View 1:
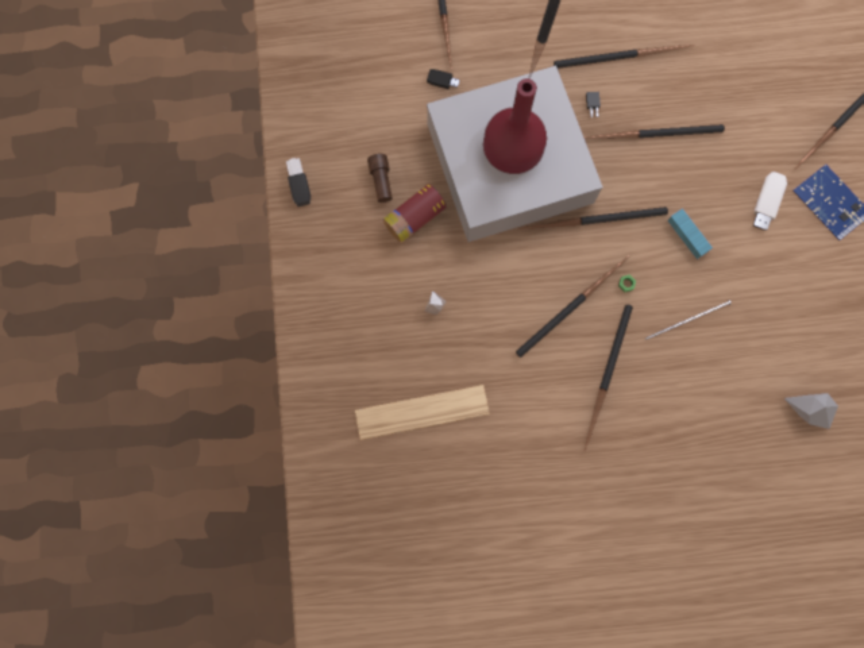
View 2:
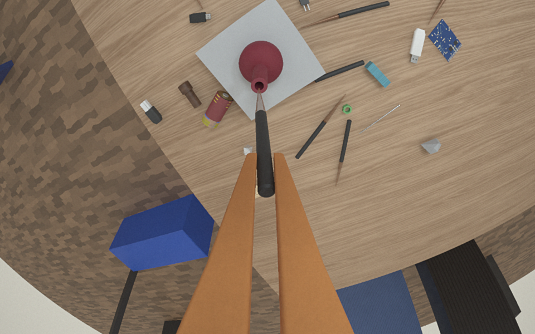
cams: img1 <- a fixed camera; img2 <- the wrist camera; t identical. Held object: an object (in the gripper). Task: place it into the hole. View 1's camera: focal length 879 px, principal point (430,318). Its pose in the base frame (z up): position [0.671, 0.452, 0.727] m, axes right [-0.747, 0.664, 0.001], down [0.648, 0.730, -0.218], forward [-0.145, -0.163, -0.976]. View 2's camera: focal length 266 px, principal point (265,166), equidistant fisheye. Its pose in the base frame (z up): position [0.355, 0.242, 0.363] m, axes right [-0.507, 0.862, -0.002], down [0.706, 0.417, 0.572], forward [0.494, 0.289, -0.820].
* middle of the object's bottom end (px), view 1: (529,77)
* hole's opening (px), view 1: (527,87)
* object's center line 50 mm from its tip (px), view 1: (541,42)
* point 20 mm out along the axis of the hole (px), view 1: (530,73)
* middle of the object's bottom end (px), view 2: (258,88)
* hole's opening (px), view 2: (259,85)
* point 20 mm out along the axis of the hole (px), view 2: (258,93)
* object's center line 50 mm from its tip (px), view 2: (260,112)
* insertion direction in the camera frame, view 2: [0.00, -0.57, 0.82]
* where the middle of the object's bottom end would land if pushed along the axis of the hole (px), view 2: (259,84)
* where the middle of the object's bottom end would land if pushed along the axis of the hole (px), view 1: (527,85)

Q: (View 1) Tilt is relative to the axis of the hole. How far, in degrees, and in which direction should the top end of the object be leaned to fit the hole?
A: 3° to the left

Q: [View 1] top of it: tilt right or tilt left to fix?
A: left

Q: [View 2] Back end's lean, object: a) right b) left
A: a

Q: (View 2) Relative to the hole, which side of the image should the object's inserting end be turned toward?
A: Right
